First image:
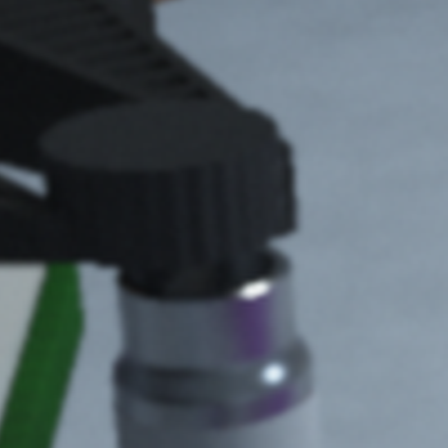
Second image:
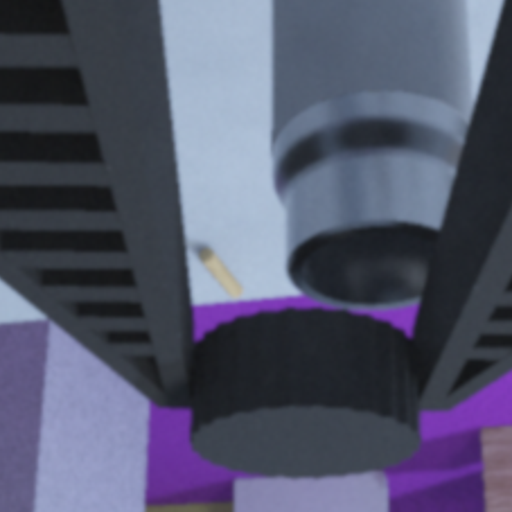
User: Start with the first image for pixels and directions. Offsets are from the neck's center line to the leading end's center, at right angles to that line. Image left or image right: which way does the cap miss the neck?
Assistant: Image left

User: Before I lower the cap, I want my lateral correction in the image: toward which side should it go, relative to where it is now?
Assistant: The right.

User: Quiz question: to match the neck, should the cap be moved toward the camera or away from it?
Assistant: Away from it
